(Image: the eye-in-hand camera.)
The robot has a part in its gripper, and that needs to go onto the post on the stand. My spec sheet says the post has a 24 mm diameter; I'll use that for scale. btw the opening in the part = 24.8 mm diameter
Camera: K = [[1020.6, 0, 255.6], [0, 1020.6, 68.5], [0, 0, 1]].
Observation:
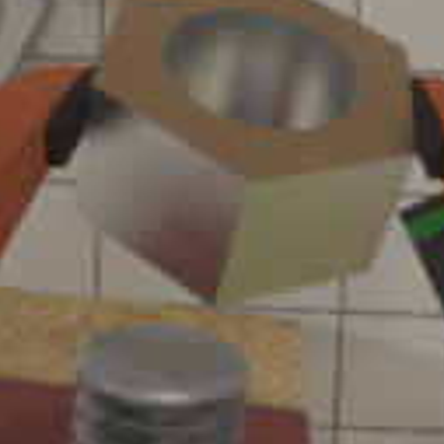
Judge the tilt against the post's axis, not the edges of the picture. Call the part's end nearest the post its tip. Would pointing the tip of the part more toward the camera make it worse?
No

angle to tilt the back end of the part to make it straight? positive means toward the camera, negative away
-27.5°

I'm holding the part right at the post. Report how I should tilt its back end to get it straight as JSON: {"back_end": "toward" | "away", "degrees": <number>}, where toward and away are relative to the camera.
{"back_end": "away", "degrees": 27.5}

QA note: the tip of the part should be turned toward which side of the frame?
Right

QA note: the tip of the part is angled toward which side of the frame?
Left

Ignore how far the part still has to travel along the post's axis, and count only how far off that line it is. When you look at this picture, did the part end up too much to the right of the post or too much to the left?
right

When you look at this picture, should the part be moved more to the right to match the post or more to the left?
left

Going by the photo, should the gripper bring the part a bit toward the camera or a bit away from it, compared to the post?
A bit toward the camera, 3.3 mm.

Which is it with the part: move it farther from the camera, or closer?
Move it closer to the camera, 3.3 mm.

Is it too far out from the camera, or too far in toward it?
Too far out from the camera, 3.3 mm.
